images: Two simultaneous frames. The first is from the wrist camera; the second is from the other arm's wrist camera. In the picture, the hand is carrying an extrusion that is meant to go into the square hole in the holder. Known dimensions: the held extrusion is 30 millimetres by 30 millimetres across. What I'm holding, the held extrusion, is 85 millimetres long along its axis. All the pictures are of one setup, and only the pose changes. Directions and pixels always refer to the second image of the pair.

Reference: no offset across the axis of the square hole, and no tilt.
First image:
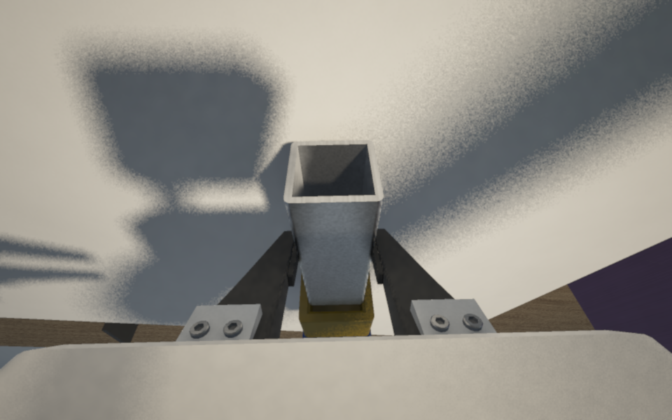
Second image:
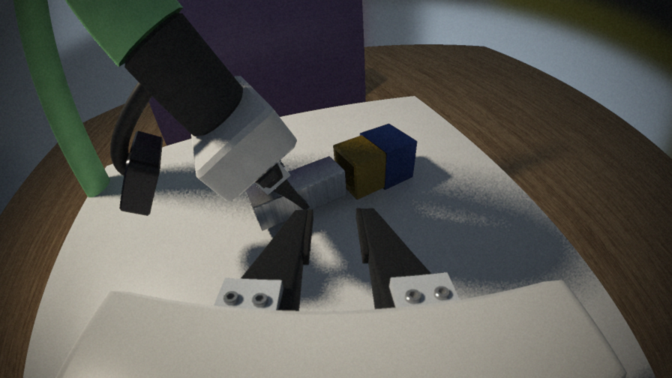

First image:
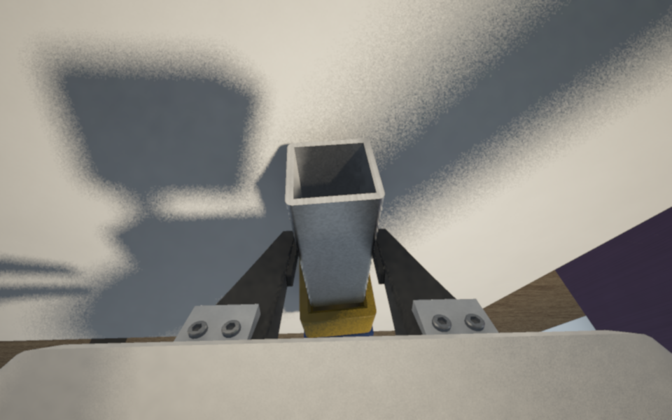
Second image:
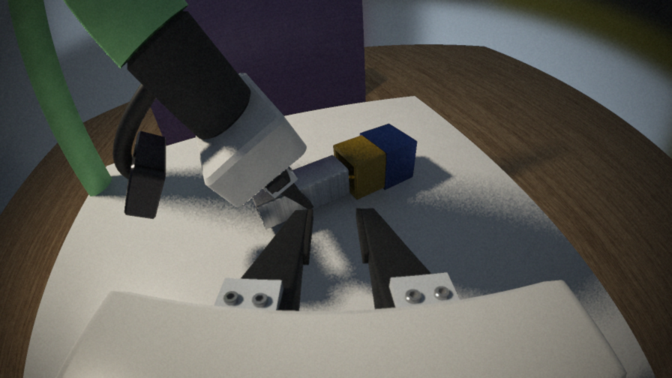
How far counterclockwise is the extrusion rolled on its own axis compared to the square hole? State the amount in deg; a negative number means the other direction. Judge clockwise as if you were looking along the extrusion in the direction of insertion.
0
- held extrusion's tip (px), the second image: x=340, y=174
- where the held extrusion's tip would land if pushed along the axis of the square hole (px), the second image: x=345, y=172

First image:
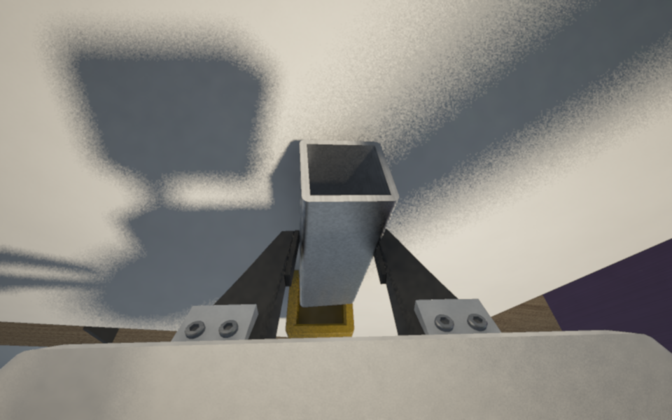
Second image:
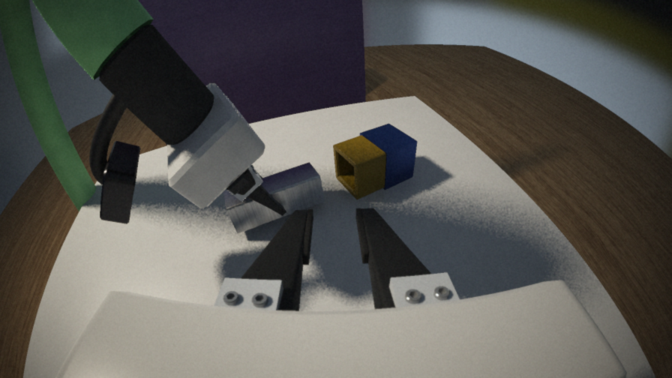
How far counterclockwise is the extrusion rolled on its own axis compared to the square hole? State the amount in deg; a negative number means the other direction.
+5
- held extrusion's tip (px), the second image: x=316, y=181
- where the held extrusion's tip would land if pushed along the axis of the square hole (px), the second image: x=343, y=171
